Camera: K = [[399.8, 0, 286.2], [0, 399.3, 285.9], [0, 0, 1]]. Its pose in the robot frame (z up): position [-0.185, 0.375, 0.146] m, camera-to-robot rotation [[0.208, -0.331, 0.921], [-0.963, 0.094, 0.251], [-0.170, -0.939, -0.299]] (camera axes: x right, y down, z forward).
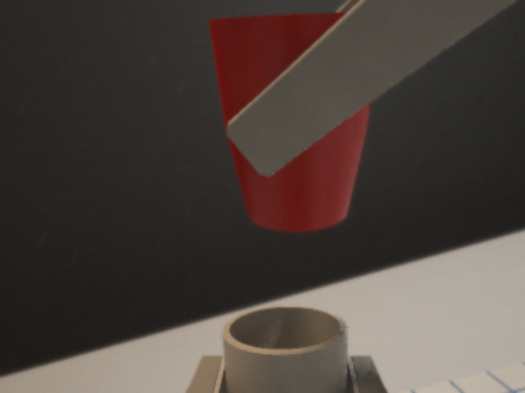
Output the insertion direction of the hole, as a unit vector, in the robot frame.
[-0.05, 0.13, -0.99]

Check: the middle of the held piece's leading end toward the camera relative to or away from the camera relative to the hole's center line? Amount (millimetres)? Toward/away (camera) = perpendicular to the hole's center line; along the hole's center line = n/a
5.1 mm toward

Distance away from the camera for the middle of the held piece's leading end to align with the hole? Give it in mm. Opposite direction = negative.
5.1

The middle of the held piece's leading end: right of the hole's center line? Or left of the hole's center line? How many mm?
4.2 mm right

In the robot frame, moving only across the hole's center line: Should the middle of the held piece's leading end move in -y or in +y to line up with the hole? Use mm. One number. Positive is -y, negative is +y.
-5.2

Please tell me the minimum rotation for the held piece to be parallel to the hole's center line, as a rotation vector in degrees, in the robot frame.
[-3, 15, 2]

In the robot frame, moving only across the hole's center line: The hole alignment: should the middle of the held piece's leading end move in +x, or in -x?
+x

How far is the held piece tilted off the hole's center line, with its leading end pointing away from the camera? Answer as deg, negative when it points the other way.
16
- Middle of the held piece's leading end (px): (297, 210)
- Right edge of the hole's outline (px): (339, 323)
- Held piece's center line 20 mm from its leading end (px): (296, 121)
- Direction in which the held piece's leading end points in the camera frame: [0.03, 0.84, 0.54]
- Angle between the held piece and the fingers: 54°
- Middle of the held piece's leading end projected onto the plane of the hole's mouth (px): (300, 332)
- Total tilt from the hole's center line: 16°
